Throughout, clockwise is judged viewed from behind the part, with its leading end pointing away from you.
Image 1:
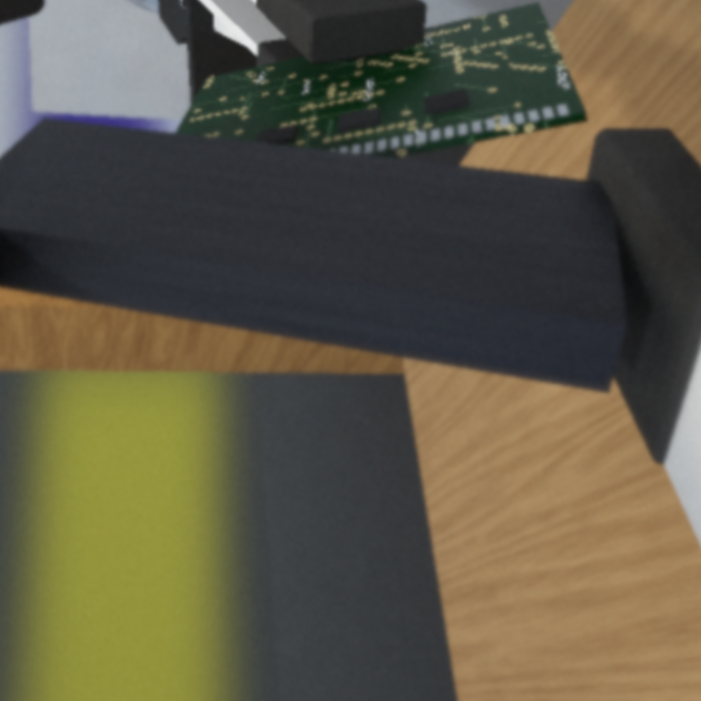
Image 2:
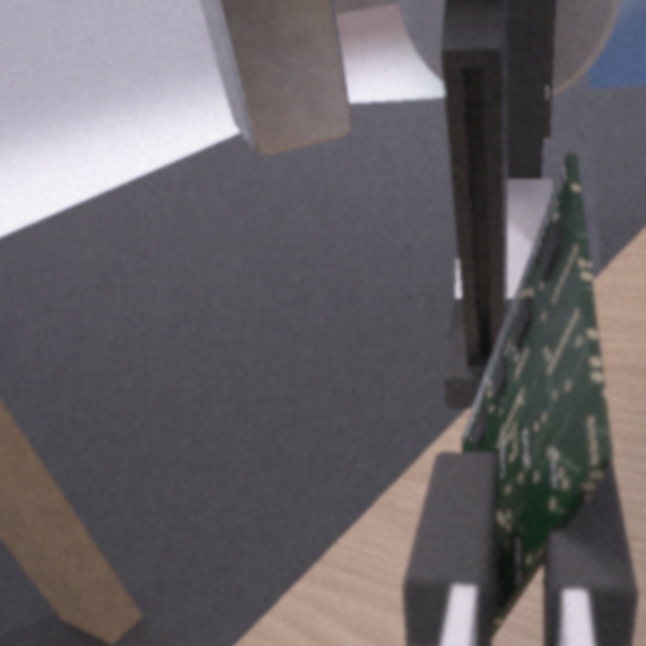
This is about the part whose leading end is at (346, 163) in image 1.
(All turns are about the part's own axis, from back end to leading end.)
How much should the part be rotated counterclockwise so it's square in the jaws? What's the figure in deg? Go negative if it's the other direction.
+16
